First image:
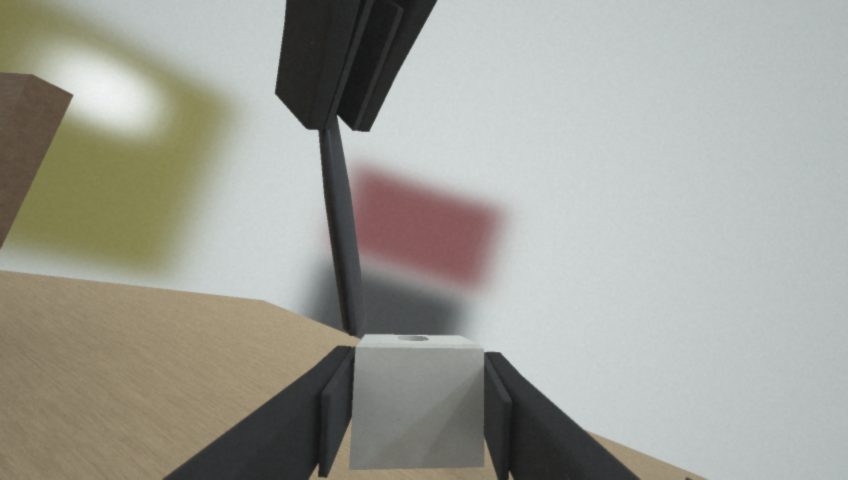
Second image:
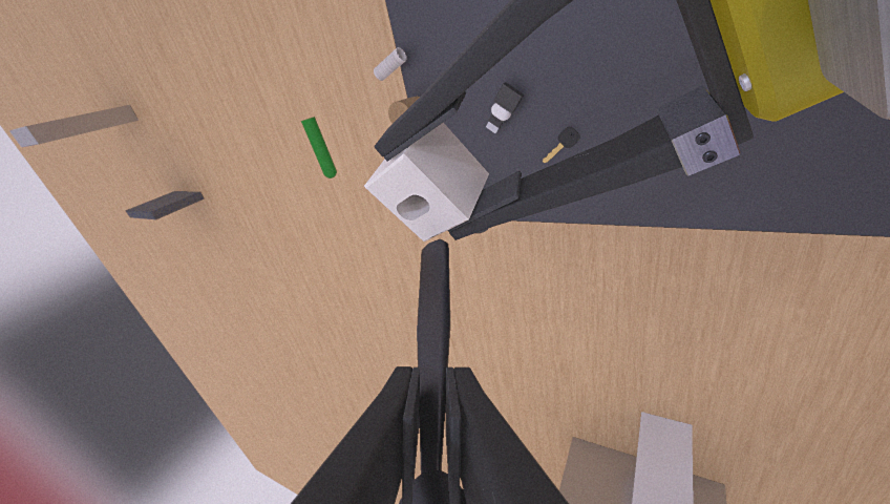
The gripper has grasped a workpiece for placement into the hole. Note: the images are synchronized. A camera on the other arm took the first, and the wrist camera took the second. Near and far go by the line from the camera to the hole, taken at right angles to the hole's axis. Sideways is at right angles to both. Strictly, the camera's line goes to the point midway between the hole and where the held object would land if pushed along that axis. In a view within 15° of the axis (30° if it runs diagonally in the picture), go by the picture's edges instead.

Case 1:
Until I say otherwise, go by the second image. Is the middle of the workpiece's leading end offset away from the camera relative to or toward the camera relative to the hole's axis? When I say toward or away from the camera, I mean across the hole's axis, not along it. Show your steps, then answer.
The second image: leading end at (435, 243), hole at (412, 208)
The first image: leading end at (356, 331), hole at (412, 338)
Let g be the gap along the axis, d the offset away from the second image's camera, and s the offset to the right in the second image
s ≈ 18.0 mm
In the second image it looks 9.4 mm out along the axis: 0.75 g + 0.66 d - 0.04 s = 9.4
In the first image it looks 2.2 mm out along the axis: 1.0 g + 0.08 d - 0.04 s = 2.2
Solving: g = 1.9 mm, d = 13.2 mm
Final answer: Away

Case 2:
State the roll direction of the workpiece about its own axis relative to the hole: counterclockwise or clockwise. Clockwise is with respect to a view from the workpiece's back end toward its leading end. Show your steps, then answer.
Across its leading end, its midline runs from (427, 246) to (442, 240)
Matched to the hole, that would run from (429, 248) to (441, 238)
So it's rolled about 18° clockwise
Final answer: Clockwise

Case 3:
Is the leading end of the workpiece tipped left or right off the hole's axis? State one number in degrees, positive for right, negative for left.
-15

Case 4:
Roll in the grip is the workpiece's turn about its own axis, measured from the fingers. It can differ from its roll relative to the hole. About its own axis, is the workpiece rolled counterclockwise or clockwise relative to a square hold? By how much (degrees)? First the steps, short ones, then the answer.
Across its leading end, its midline runs from (427, 246) to (442, 240)
Square in the fingers, that would run from (426, 243) to (443, 243)
So it's rolled about 28° counterclockwise
Final answer: Counterclockwise, 28°

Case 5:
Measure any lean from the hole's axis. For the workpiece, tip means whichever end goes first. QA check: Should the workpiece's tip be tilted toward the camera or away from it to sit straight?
The tip should be tilted 15° toward the camera.

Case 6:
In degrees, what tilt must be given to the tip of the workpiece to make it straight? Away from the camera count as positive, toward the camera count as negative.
-15°

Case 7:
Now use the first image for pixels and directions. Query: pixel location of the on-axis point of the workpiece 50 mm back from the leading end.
(339, 203)

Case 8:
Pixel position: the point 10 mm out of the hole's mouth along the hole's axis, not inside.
(413, 311)

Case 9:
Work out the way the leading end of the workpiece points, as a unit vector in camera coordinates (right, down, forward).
[0.09, 0.98, 0.18]

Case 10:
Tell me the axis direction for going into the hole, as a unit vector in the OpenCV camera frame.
[-0.02, 0.98, -0.17]

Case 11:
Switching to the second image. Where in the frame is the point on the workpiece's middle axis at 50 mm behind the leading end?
(433, 322)

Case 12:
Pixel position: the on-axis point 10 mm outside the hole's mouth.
(404, 222)

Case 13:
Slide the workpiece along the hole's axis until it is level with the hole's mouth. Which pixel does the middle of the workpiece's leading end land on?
(436, 241)

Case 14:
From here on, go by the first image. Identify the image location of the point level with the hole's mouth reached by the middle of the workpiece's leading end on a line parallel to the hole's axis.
(355, 335)
